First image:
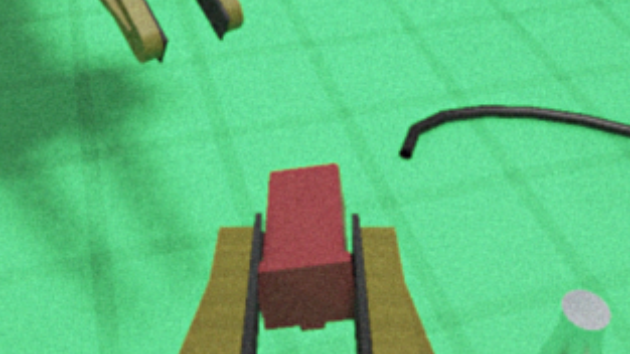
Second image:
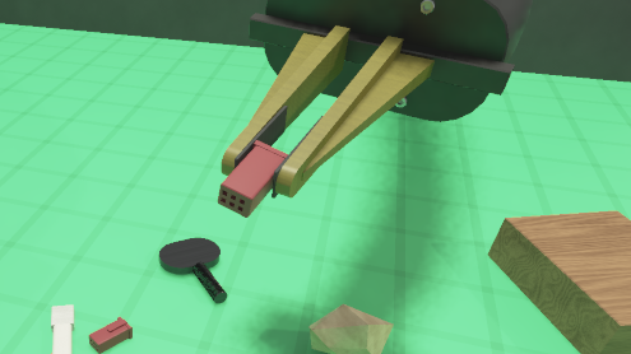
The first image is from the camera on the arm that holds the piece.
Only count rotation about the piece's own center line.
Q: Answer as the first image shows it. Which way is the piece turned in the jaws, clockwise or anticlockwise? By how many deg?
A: anticlockwise, 9°
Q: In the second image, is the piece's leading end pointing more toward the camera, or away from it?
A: toward
